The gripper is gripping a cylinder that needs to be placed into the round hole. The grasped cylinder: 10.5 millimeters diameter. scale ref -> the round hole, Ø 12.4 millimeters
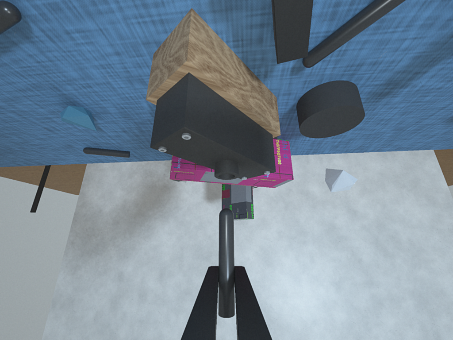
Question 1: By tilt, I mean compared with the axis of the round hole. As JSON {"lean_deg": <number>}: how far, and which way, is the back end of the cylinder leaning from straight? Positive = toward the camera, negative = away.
{"lean_deg": -5}

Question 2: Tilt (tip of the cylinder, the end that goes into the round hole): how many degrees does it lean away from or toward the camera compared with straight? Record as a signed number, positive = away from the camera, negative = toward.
-5°

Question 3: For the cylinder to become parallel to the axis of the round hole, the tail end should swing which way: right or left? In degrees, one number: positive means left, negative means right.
0

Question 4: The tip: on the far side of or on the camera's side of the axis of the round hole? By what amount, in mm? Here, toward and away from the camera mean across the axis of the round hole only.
Hard to tell from this view: somewhere between 5 mm to the camera's side and 6 mm to the far side. A closer look or another angle would help.

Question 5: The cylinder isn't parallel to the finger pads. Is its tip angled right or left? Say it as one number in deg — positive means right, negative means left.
0

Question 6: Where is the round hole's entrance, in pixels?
(226, 176)

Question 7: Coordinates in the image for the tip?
(226, 208)

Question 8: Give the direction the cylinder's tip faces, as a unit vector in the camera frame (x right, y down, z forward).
[0.00, -0.97, 0.25]

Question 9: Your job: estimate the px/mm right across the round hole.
1.3

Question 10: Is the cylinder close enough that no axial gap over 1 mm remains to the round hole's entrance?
no

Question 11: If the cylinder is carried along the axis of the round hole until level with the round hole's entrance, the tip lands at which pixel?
(226, 176)

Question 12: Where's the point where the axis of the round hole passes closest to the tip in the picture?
(226, 208)

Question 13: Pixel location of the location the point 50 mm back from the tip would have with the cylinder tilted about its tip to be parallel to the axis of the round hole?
(226, 289)

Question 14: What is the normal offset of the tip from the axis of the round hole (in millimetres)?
0 mm
